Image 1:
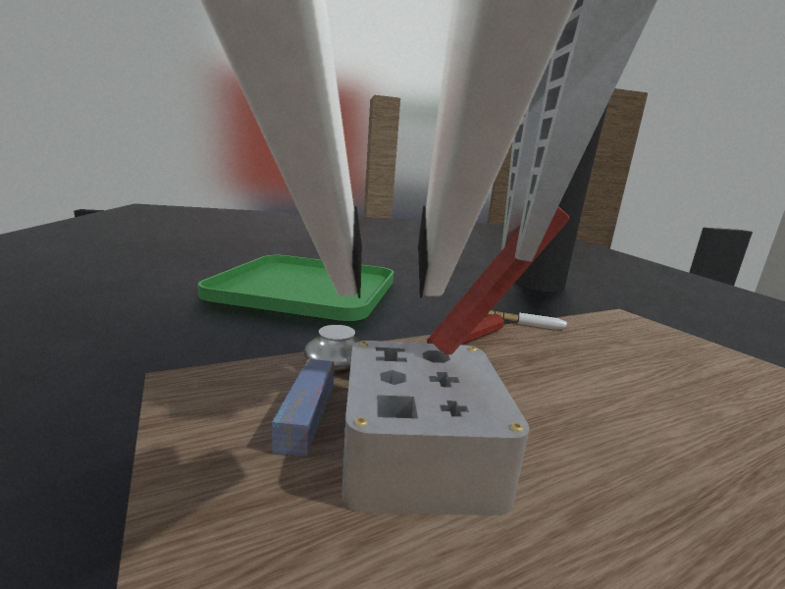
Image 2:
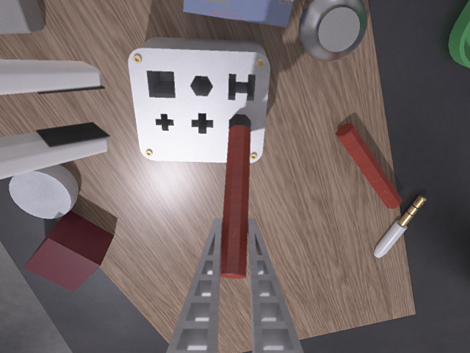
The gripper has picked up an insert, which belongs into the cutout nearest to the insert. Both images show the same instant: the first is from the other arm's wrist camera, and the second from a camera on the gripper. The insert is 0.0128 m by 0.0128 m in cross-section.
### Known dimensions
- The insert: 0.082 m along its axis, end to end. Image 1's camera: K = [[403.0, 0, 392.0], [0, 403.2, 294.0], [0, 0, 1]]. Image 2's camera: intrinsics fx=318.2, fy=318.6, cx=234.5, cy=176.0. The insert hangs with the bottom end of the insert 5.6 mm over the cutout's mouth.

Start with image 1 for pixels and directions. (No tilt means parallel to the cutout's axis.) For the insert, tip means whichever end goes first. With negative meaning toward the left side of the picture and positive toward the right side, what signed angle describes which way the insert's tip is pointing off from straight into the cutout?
-32°

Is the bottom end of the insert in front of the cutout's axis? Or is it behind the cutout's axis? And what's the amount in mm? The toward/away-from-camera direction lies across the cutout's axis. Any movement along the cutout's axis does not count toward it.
Behind, 0.3 mm
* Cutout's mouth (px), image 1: [436, 356]
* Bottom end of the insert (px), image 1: [440, 346]
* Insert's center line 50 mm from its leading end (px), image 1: [509, 265]
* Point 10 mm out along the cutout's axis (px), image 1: [438, 337]
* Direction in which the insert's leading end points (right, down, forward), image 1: [-0.60, 0.76, 0.25]
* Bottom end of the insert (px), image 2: [239, 131]
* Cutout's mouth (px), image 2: [239, 124]
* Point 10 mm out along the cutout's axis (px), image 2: [240, 131]
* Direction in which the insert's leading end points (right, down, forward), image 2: [0.05, -0.90, 0.43]
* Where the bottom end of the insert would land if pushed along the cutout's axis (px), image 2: [239, 127]
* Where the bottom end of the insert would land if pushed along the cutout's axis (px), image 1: [439, 356]
